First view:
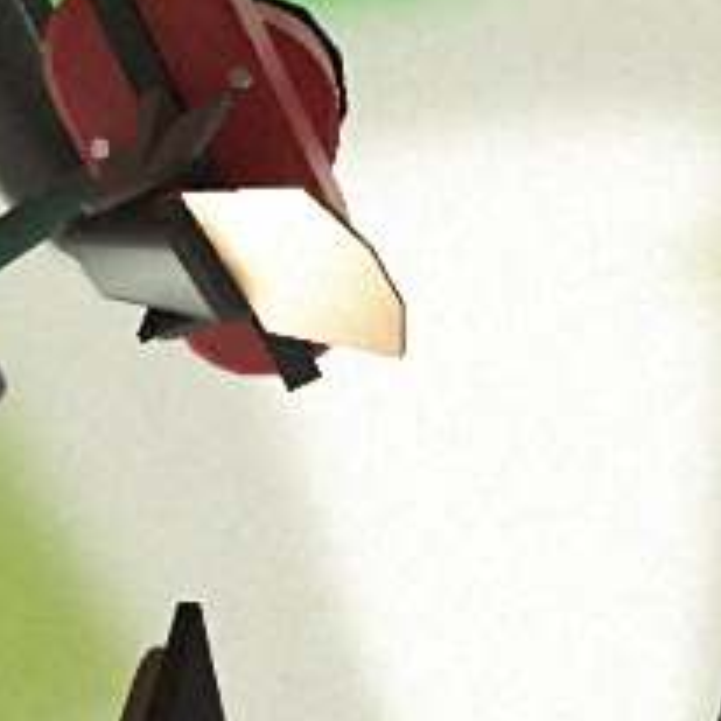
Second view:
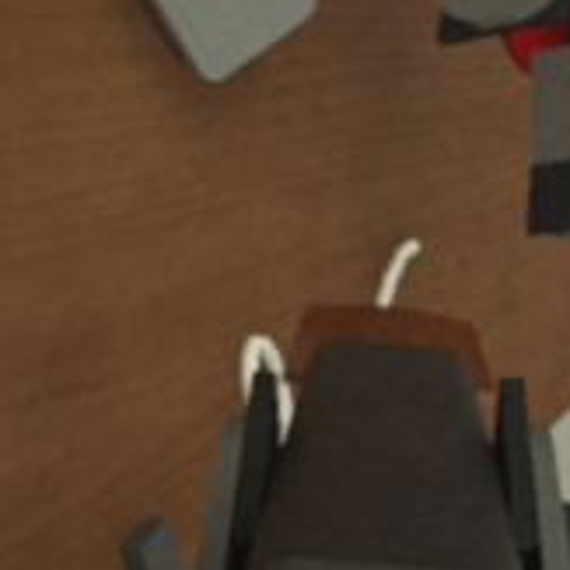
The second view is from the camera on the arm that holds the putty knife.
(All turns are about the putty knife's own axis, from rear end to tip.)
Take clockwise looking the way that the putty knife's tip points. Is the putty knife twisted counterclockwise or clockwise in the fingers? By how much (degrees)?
5° clockwise
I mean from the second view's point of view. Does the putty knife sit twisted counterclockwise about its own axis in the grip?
No
